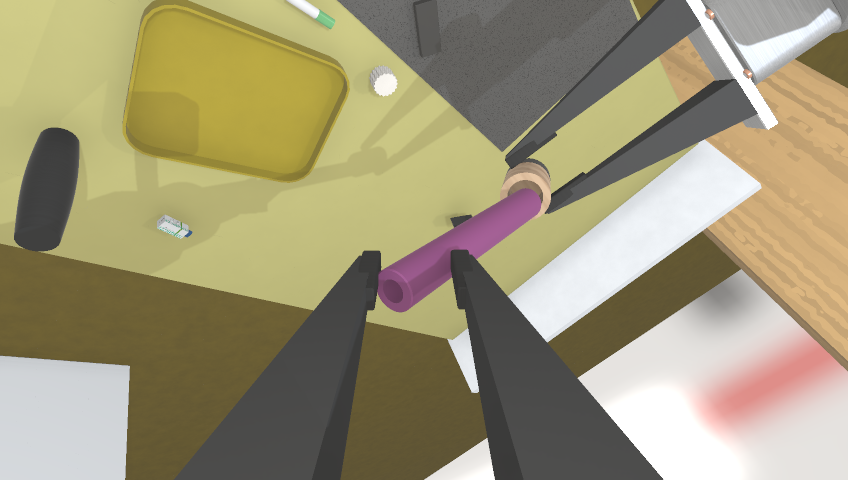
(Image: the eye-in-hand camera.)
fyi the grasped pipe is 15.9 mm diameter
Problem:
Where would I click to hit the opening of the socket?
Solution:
x=525, y=197
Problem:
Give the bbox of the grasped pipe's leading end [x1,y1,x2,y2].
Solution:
[512, 188, 541, 217]
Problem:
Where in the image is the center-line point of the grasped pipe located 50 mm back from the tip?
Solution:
x=480, y=233
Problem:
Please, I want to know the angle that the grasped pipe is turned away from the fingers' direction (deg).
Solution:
36°
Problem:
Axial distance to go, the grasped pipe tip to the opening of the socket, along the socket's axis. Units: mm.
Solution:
3.0 mm
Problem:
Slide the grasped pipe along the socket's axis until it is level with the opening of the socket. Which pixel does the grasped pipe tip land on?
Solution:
x=526, y=201
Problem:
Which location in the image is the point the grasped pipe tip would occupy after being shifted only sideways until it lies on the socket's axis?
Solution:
x=524, y=198
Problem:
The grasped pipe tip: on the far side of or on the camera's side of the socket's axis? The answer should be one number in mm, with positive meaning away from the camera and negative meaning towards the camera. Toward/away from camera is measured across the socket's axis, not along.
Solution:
+2.2
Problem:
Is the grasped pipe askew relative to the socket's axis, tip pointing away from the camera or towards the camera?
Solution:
Towards
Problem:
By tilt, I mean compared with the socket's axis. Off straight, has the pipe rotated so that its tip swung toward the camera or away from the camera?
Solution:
Toward the camera
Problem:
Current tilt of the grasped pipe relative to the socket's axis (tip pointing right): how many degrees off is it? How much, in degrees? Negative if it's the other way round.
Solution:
+21
